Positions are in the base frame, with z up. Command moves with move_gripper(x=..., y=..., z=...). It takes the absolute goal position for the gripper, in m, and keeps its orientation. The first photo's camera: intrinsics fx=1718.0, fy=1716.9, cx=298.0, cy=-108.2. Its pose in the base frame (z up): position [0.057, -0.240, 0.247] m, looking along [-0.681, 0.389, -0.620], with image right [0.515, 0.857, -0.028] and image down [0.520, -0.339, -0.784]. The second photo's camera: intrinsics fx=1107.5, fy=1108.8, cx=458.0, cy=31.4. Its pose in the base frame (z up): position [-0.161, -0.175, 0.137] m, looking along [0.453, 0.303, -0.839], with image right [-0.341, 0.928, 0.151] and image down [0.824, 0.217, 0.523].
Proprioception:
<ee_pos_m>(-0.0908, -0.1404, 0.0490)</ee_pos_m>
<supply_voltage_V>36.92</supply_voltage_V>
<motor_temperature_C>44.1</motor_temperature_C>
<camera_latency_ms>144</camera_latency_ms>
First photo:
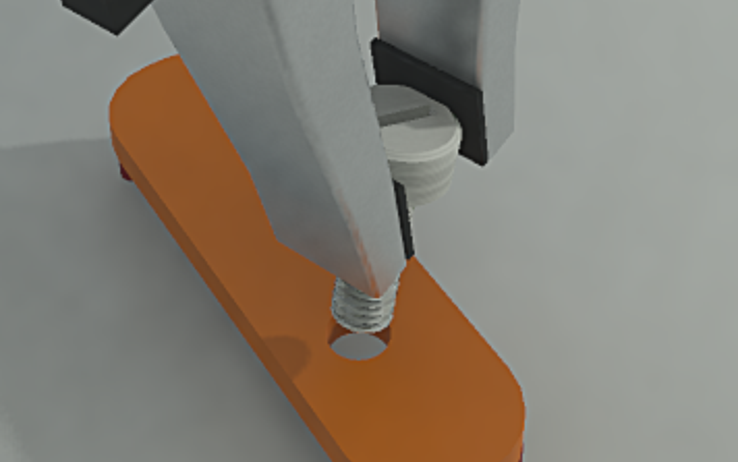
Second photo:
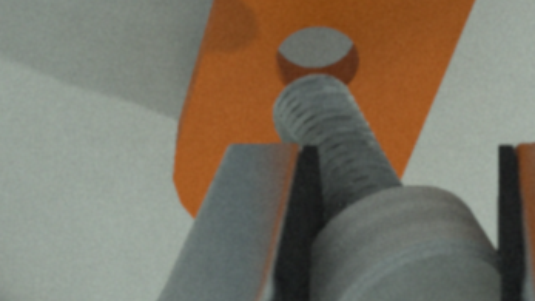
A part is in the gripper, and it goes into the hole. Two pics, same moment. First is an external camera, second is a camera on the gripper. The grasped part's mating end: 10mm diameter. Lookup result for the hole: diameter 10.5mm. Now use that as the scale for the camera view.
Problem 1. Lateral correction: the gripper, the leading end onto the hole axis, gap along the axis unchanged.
move_gripper(x=-0.0926, y=-0.1398, z=0.0490)
